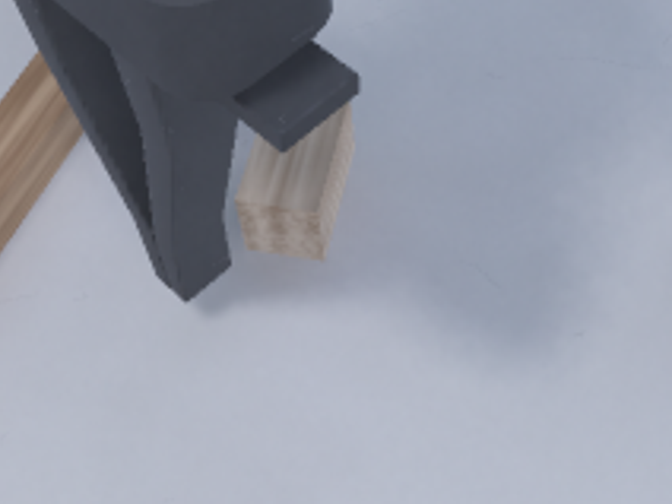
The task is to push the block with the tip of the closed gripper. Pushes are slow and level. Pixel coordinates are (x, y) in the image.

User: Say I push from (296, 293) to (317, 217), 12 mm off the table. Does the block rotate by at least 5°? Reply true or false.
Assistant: true
